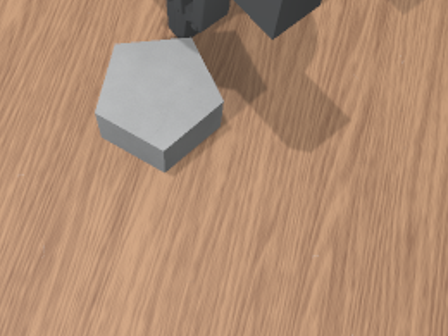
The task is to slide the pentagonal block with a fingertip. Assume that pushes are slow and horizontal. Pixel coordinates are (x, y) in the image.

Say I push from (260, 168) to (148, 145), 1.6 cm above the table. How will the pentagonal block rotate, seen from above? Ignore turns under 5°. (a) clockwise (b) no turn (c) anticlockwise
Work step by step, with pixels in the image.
In the image, it goes mostly left.
The center of mass is at (158, 101).
The push's line passes below the center of mass.
Pushing left, below the center of mass, turns it clockwise.
Answer: a
